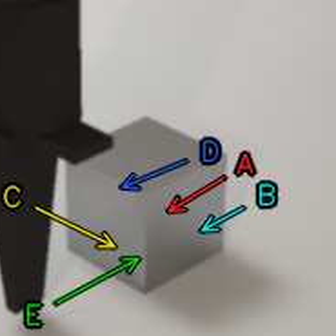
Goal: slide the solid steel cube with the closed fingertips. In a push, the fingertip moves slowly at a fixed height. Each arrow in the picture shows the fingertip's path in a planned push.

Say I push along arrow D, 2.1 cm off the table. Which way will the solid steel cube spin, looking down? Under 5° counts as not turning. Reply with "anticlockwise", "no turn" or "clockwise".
anticlockwise
